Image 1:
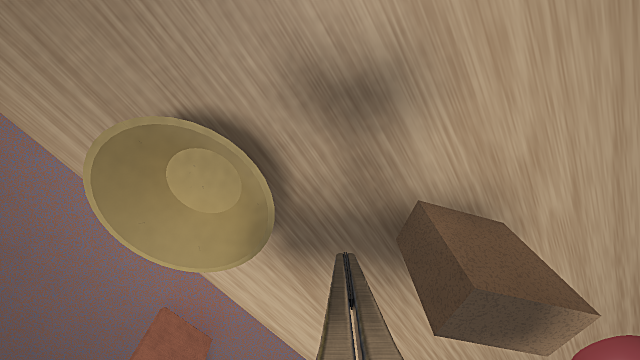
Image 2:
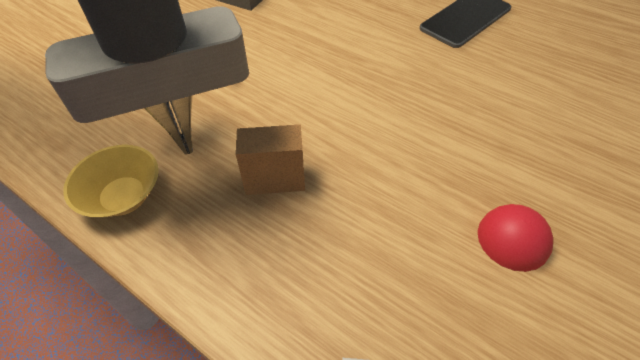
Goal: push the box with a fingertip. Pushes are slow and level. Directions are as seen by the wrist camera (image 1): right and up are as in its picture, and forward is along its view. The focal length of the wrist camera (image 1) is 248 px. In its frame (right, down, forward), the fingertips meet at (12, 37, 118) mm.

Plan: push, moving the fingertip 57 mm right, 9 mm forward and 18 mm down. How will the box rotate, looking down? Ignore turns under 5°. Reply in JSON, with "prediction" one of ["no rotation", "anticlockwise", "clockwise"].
{"prediction": "no rotation"}

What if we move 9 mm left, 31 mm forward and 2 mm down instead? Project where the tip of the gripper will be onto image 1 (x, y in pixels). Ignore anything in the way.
(324, 245)

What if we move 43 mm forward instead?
(338, 236)

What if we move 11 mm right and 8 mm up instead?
(369, 239)

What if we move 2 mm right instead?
(348, 257)

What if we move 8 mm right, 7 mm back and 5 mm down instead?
(363, 272)

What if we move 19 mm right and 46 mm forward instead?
(366, 235)

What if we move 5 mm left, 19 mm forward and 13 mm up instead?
(332, 222)
